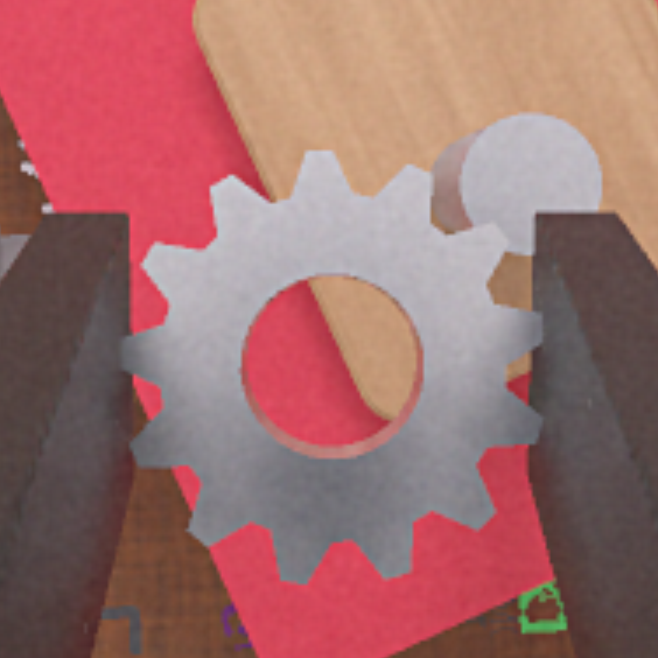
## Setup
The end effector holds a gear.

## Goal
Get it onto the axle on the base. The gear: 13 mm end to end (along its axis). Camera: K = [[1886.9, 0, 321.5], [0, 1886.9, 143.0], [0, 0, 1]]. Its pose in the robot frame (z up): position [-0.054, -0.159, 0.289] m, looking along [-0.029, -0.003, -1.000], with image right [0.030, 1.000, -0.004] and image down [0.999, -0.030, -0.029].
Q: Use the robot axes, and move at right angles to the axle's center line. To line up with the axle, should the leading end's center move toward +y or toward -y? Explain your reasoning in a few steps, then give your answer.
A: Move to the right ≈ 18.1 mm, along [0.03, 1.00, 0.00]
Move toward the bottom of the picture ≈ -15.0 mm, along [1.00, -0.03, 0.00]
y: 18.1 × 1.0 + -15.0 × -0.03 = 18.6 mm
=> +y

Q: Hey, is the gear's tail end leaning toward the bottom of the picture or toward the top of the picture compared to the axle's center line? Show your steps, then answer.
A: Leading end at [331, 361]
10 mm back along its center line: [332, 364]
If it were straight, that would be at [331, 372]
The difference has a component of 7.2 px toward the top of the picture
At about 12.67 px/mm, that's 7.2 / 12.67 = 0.6 mm
Its tail end leans asin(0.6 / 10) = 3° that way, so its leading end points toward the bottom of the picture
=> Up

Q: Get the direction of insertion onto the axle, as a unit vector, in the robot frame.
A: [0.00, 0.00, -1.00]

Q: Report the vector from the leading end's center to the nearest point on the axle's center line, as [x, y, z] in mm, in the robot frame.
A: [-14.5, 18.5, 0.0]

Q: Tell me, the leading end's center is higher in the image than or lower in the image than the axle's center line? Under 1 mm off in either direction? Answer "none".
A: Lower

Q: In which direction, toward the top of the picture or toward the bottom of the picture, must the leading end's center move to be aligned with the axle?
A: Up

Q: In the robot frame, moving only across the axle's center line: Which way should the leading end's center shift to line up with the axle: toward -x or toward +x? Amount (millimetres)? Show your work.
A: Move to the right ≈ 18.1 mm, along [0.03, 1.00, 0.00]
Move toward the bottom of the picture ≈ -15.0 mm, along [1.00, -0.03, 0.00]
x: 18.1 × 0.03 + -15.0 × 1.0 = -14.5 mm
=> -x, 14.5 mm

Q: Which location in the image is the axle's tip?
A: [531, 184]

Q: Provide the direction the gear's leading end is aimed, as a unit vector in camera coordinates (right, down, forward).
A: [0.00, 0.09, 1.00]

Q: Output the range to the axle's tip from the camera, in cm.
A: 17.2 cm

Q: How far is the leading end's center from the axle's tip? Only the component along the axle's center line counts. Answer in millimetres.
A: Hard to tell from nearly end-on: roughly 0 to 15 mm. A side view would help.

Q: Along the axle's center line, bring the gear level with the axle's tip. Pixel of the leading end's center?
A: [331, 350]

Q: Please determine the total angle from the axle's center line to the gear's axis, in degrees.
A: 3 degrees

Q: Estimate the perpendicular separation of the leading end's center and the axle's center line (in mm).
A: 23.5 mm
